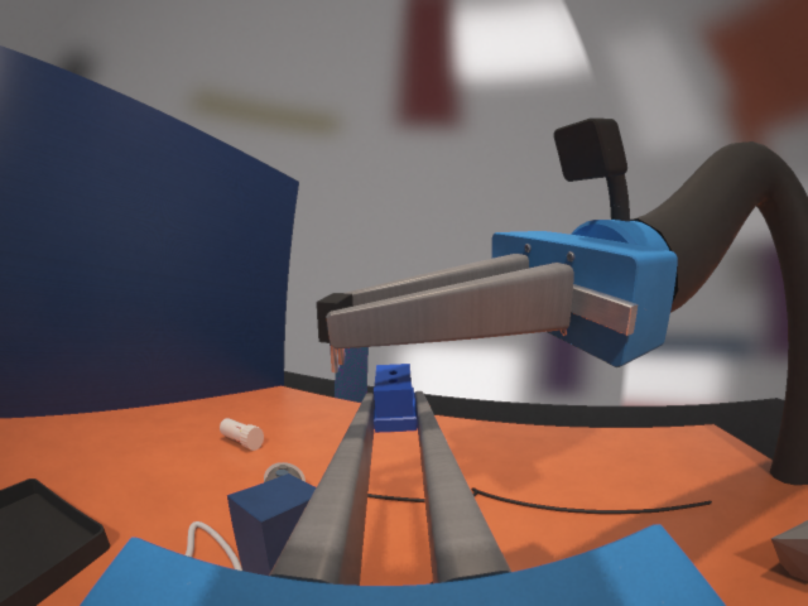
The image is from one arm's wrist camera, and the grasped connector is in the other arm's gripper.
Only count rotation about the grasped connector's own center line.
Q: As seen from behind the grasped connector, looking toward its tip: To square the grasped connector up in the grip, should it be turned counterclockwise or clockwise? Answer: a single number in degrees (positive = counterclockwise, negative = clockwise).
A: 29
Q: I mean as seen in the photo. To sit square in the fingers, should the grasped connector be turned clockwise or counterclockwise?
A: Counterclockwise
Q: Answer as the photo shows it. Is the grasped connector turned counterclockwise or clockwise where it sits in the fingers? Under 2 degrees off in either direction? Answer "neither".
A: Clockwise
